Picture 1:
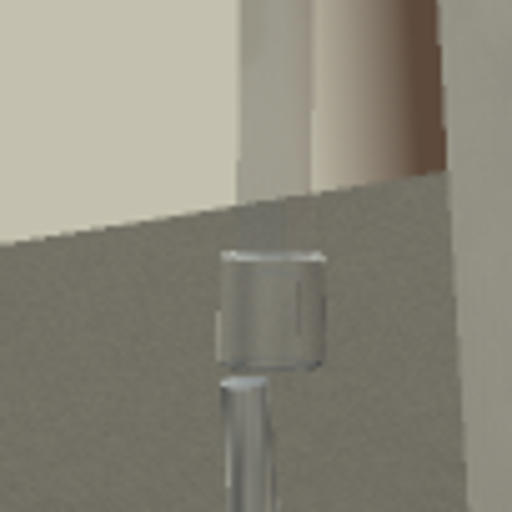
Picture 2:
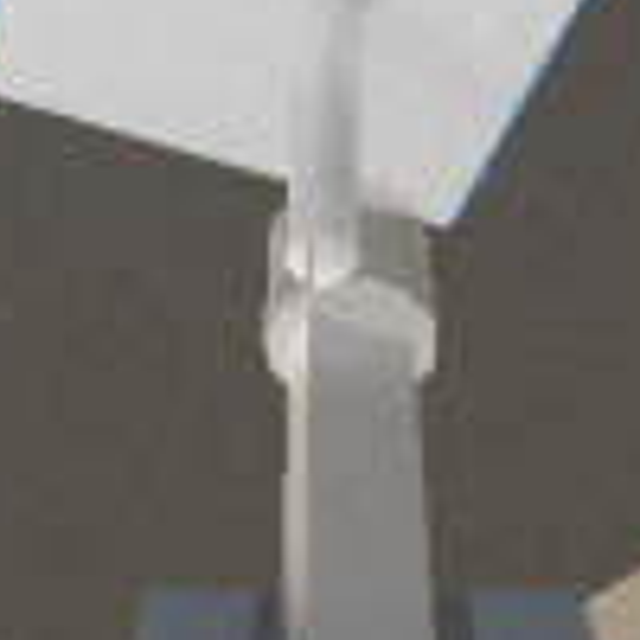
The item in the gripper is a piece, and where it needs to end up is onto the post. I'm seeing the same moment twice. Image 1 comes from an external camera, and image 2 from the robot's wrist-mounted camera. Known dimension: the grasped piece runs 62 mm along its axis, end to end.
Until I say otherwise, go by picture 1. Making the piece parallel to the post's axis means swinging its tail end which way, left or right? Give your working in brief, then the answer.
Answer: Leading end at (270, 364)
30 mm back along its center line: (274, 124)
If it were straight, that would be at (254, 129)
The difference has a component of 20.7 px right
At about 8.08 px/mm, that's 20.7 / 8.08 = 2.6 mm
Its tail end leans asin(2.6 / 30) = 5° that way, so its leading end points left
=> Left
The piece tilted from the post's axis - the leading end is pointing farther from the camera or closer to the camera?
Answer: Closer
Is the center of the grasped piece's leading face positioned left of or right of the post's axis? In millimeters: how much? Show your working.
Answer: Leading end at (270, 364), post at (244, 382)
Gap along the axis ≈ 1.5 mm
Pushed straight on, it lands at (271, 375)
Its miss has a component of 27.8 px right
Scale that way ≈ 8.01 px/mm
Offset = 27.8 / 8.01 = 3.5 mm
=> Right, 3.5 mm
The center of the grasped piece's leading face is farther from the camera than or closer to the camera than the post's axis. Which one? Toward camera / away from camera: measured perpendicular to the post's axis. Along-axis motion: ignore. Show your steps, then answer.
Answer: Picture 1: leading end at (270, 364), post at (244, 382)
Picture 2: leading end at (348, 242), post at (321, 259)
Let g be the gap along the axis, d the offset away from picture 1's camera, and s the offset to the right in picture 1
s ≈ 3.5 mm
In picture 1 it looks 2.0 mm out along the axis: 0.97 g + 0.25 d = 2.0
In picture 2 it looks -1.5 mm out along the axis: 0.7 g - 0.64 d - 0.32 s = -1.5
Solving: g = 1.5 mm, d = 2.2 mm
=> Farther
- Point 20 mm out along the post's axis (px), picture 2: (315, 442)
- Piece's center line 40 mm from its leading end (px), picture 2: (357, 596)
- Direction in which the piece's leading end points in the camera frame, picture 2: [0.00, -0.53, 0.85]
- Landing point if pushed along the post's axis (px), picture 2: (348, 229)
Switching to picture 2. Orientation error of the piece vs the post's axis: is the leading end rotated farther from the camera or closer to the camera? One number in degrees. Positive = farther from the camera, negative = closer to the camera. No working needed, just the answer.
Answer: 8
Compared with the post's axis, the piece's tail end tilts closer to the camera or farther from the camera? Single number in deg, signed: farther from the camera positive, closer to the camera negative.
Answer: -8
